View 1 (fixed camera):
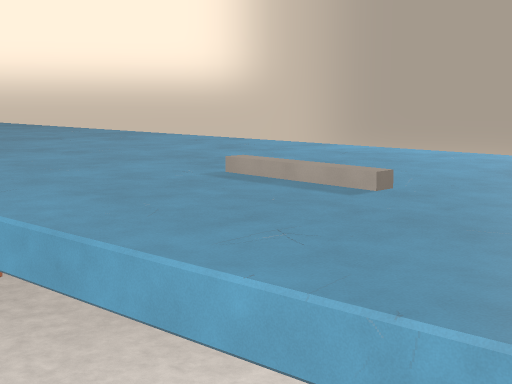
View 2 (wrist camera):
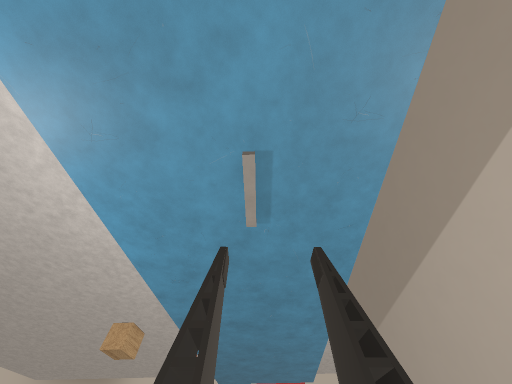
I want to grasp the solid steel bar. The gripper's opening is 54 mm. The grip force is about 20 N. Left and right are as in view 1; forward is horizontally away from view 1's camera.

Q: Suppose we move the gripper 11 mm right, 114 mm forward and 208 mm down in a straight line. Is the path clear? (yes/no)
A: no
